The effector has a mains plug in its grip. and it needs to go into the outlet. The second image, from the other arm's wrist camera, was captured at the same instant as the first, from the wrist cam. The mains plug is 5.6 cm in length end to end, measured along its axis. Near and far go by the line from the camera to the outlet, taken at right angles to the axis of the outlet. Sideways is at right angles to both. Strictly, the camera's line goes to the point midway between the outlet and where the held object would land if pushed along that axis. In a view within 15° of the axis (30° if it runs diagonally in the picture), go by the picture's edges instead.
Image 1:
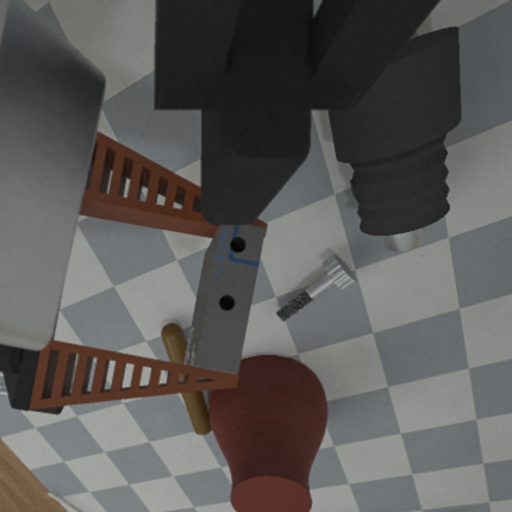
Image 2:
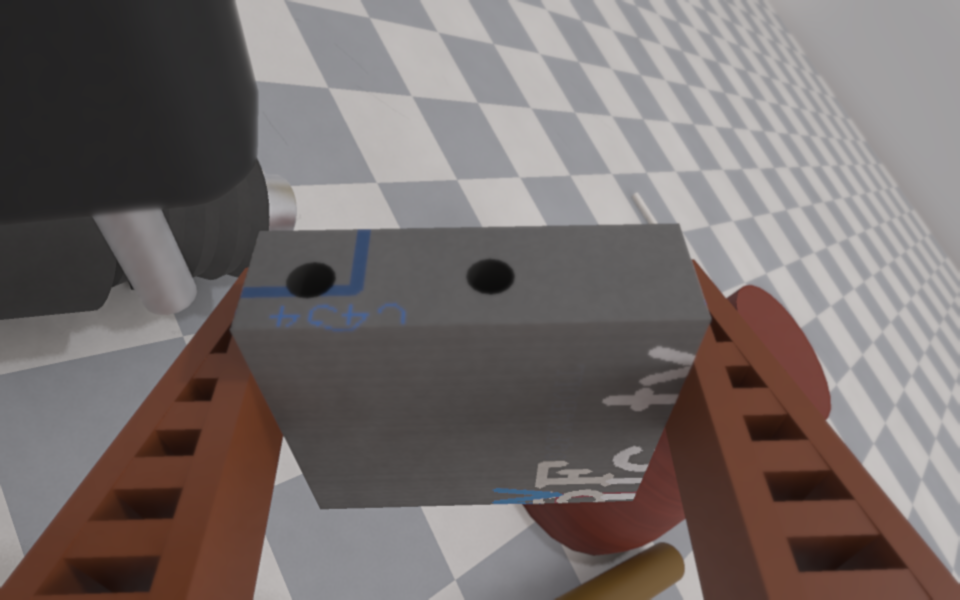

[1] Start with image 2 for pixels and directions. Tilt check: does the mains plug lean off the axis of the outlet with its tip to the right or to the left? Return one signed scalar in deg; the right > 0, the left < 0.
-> -2

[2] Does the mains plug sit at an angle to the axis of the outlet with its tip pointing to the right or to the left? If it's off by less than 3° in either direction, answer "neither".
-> neither

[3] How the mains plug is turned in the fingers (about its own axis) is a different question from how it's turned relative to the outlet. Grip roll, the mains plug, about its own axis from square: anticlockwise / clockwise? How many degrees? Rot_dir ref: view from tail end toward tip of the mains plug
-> 0°

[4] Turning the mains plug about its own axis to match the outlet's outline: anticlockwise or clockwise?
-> Clockwise

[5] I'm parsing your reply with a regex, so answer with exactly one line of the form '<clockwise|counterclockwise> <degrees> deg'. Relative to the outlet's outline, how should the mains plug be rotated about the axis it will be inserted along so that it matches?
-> clockwise 11 deg

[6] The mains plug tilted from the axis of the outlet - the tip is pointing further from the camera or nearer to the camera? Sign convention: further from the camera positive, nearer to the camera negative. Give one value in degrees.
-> 2

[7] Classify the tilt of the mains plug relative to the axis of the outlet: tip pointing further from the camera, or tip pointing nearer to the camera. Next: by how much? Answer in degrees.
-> Further, 2°
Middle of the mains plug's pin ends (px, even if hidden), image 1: (221, 171)
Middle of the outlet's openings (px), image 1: (232, 273)
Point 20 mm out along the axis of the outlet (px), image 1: (246, 259)
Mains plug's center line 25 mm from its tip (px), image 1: (236, 132)
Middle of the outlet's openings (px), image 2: (401, 278)
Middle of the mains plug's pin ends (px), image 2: (54, 313)
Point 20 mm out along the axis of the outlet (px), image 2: (376, 113)
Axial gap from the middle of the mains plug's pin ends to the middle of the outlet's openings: 8 mm
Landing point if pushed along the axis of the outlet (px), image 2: (95, 364)
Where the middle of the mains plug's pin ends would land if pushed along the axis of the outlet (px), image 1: (217, 181)
